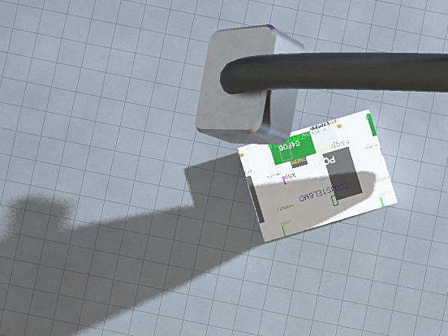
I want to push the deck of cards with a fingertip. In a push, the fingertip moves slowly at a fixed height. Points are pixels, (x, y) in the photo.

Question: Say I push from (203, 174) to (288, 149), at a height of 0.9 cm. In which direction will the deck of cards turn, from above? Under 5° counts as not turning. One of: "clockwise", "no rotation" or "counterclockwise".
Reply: clockwise
